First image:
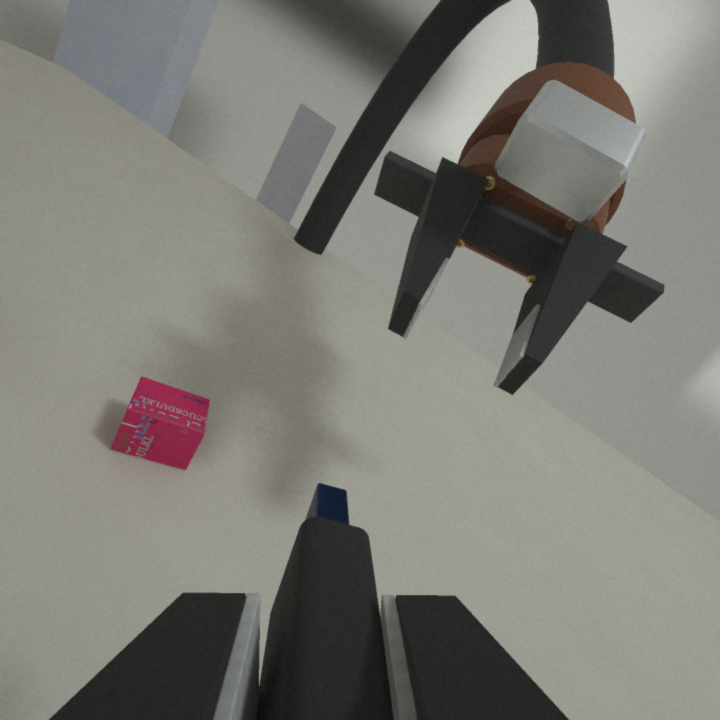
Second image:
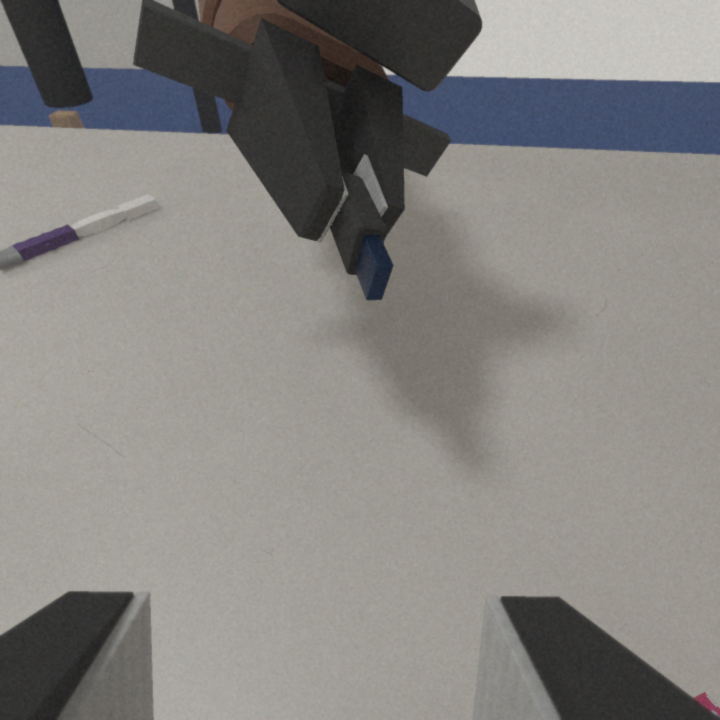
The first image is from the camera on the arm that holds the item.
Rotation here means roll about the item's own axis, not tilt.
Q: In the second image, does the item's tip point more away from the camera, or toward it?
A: Toward

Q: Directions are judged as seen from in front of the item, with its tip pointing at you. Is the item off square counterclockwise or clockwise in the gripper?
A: Counterclockwise
